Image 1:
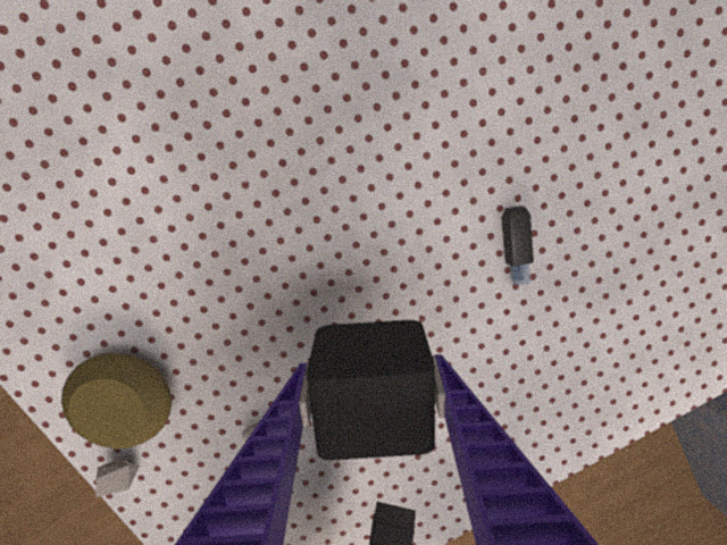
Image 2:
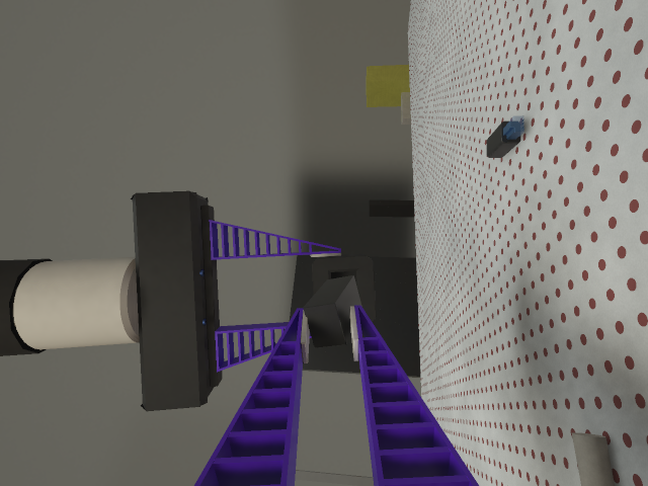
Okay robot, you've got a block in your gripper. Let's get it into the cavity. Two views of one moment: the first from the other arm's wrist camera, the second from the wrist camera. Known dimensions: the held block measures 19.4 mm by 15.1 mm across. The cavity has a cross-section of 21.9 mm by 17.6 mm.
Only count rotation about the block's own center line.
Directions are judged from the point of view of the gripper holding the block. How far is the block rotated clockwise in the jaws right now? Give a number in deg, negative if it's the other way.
-12

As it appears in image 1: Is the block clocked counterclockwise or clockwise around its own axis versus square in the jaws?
Clockwise
